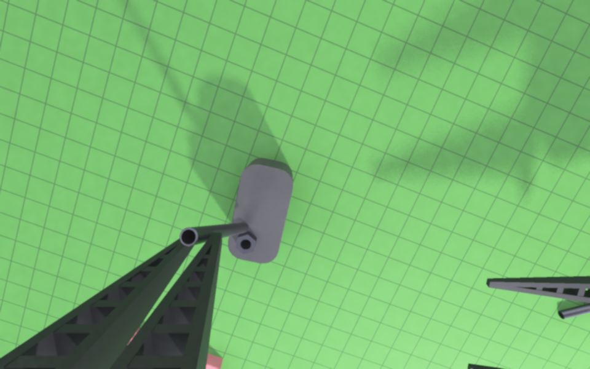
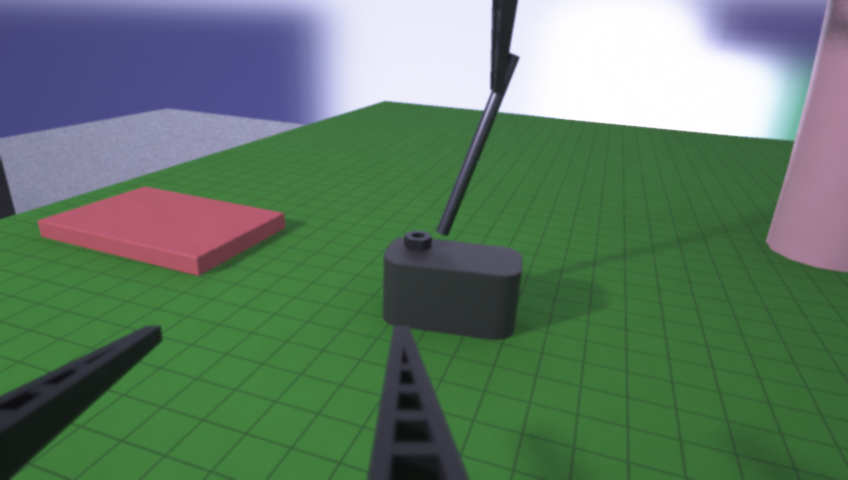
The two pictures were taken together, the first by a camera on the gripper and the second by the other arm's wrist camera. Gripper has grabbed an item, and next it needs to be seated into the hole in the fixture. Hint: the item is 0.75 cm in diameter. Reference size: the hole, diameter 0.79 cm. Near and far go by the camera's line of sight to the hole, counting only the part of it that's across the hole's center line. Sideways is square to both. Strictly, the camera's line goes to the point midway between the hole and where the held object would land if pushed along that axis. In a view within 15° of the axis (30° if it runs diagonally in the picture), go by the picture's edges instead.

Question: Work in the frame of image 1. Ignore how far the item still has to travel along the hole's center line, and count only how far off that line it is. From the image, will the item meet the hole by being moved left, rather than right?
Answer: No

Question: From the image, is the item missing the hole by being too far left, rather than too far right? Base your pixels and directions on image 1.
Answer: Yes

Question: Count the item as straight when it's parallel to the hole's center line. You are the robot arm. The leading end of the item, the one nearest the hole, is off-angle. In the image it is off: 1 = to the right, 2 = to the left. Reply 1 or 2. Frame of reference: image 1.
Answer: 1

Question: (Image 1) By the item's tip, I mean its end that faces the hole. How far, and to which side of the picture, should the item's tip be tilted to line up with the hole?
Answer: 10° to the left

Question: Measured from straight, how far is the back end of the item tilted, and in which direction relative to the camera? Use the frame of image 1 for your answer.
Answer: 15°, toward the camera

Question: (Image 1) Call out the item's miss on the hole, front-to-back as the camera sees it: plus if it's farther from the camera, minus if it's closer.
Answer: -12 mm
